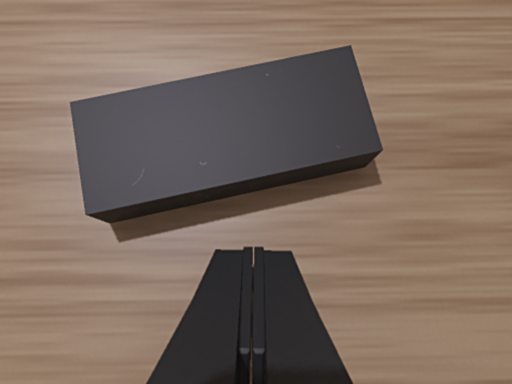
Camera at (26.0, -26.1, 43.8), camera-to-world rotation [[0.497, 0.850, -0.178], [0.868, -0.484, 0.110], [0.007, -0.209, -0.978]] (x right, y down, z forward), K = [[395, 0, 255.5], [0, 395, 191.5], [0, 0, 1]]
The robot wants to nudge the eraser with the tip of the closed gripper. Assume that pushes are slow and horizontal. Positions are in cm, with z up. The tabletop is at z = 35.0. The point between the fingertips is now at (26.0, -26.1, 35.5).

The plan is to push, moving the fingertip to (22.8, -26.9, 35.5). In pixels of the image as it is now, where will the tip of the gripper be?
(145, 162)

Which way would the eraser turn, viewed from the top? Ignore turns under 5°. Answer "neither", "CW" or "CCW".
CW
